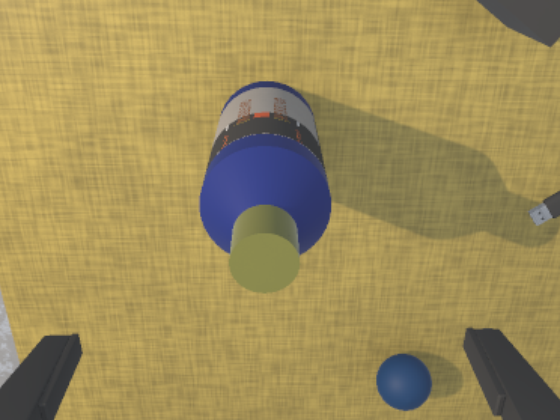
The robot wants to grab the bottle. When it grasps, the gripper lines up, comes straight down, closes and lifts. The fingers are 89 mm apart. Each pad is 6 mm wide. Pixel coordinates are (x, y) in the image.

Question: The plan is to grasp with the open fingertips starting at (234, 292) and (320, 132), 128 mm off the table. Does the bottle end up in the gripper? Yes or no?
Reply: Yes
